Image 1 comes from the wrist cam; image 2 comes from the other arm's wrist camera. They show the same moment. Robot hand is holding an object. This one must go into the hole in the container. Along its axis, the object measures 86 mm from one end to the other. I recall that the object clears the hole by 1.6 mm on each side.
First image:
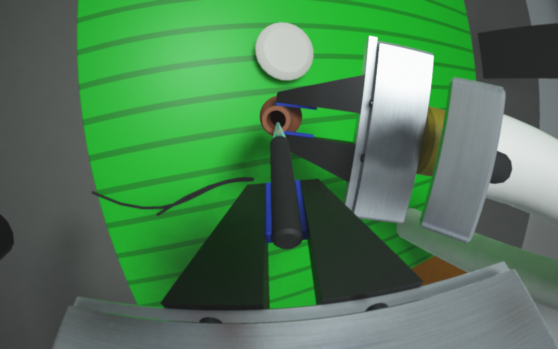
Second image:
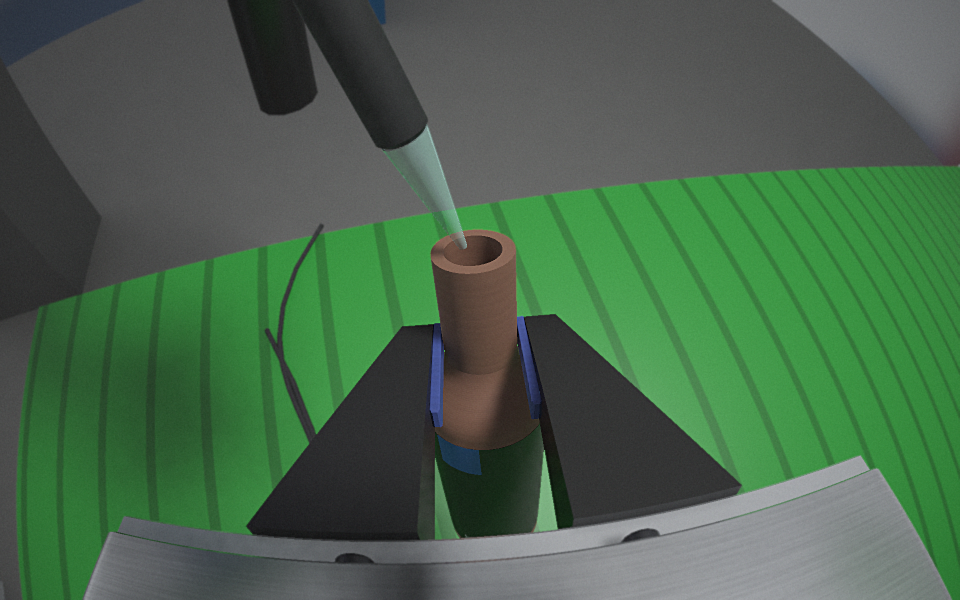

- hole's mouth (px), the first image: (276, 120)
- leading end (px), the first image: (277, 123)
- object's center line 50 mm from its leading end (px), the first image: (282, 173)
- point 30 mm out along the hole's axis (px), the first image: (270, 124)
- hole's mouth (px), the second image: (472, 249)
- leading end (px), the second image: (463, 246)
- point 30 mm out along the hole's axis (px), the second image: (459, 89)
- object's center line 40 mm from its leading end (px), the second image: (356, 48)
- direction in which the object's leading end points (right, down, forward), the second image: [0.36, 0.64, 0.68]
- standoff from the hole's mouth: 2 mm
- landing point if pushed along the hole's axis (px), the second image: (463, 254)
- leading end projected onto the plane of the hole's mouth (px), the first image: (278, 123)
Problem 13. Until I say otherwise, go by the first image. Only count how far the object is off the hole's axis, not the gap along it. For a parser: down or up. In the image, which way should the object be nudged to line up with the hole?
up
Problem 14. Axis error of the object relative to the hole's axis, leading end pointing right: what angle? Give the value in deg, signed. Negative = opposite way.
-6
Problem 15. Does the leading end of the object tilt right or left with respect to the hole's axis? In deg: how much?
left, 6 degrees
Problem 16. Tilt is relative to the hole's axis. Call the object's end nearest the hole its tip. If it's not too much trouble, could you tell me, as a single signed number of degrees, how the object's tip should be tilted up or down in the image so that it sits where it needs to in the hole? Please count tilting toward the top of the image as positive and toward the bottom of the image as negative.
-19°
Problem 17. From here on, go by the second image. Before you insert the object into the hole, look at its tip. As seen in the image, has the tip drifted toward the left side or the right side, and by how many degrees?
The right side, 18 degrees
